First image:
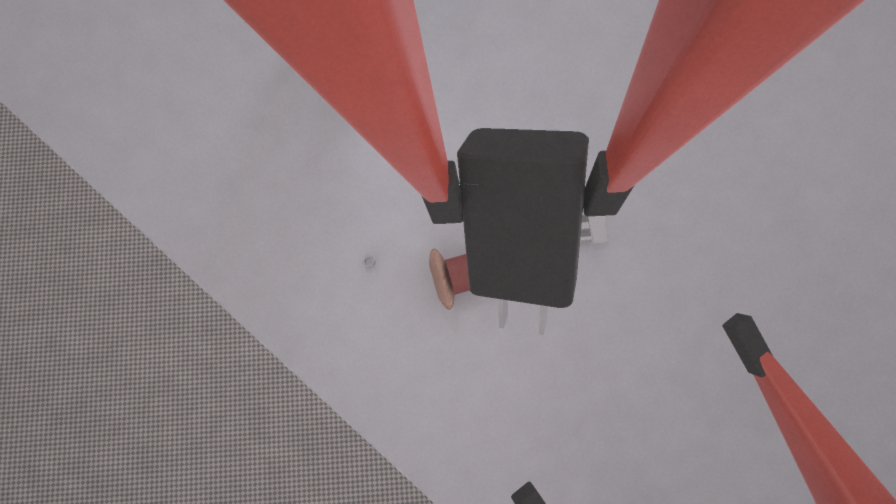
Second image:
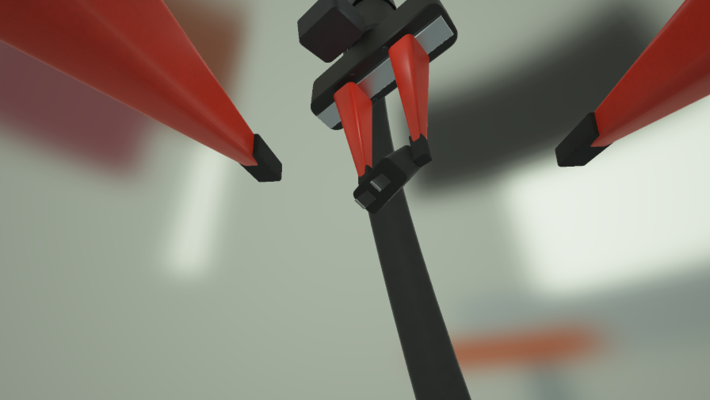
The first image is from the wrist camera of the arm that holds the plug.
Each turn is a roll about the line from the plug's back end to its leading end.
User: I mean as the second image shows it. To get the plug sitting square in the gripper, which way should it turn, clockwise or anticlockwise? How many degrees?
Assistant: Clockwise, 15 degrees

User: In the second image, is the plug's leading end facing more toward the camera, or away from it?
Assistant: Toward

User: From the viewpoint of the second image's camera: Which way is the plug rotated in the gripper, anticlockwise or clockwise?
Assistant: Anticlockwise
